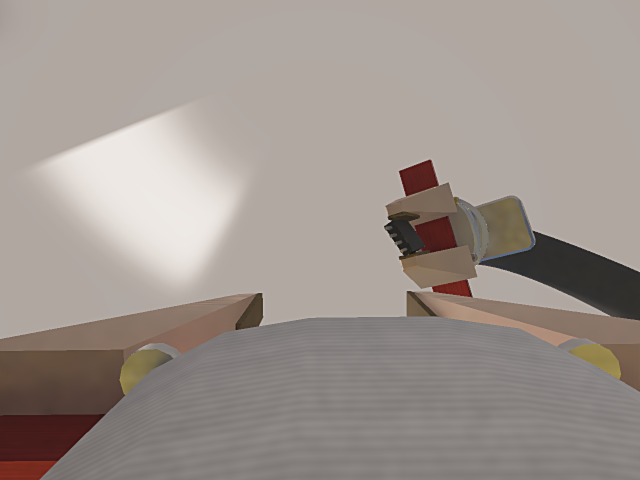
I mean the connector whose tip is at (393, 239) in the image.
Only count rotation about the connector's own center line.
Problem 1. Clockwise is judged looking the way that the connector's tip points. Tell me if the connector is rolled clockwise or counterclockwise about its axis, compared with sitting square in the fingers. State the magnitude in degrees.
clockwise, 18°
